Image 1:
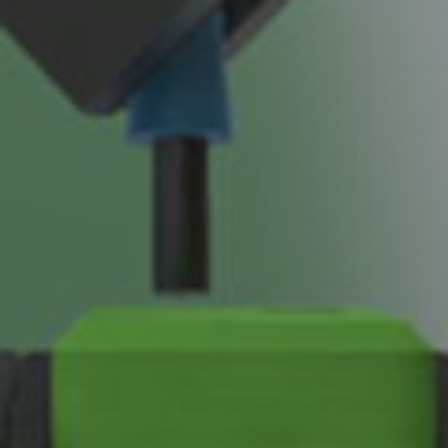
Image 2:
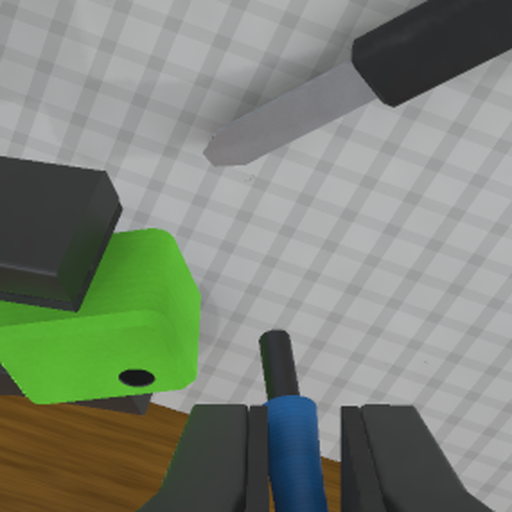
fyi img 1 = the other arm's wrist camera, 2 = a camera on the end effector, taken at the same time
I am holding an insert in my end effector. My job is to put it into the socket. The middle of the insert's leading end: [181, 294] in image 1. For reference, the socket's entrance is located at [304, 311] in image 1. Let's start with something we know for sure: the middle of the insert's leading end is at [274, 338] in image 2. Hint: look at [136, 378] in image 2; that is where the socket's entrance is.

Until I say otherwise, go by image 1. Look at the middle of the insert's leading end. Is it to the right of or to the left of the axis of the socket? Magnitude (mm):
9 mm left

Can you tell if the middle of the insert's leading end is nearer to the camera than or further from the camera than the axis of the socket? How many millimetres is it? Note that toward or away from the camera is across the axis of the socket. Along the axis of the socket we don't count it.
23 mm further

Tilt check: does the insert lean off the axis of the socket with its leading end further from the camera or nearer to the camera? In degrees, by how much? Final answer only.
8° nearer

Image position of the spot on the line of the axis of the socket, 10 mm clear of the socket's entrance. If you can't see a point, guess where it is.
[301, 156]

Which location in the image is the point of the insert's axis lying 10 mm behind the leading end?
[179, 162]

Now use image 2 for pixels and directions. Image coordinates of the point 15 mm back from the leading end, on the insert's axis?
[289, 434]

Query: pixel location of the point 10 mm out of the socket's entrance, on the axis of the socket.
[131, 440]

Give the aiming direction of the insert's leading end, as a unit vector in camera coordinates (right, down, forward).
[-0.12, -0.65, 0.75]

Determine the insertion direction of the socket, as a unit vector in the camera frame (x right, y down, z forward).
[0.01, -0.69, 0.73]

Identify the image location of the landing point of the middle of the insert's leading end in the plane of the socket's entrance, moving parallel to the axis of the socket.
[274, 335]

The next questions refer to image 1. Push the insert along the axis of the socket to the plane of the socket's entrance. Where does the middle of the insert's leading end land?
[181, 300]
